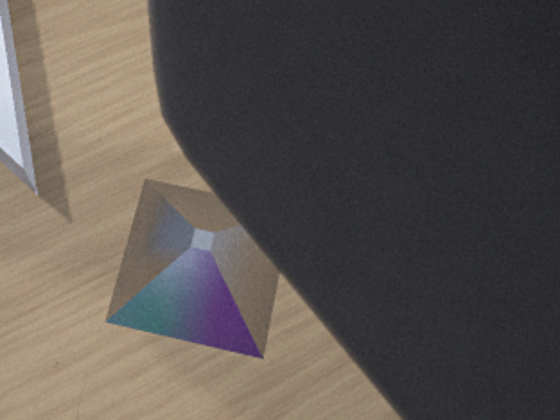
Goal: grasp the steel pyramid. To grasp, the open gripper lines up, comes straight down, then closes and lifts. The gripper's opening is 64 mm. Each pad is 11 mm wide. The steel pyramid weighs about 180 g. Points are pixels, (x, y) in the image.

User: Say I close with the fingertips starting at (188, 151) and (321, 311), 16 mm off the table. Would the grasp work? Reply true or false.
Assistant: false
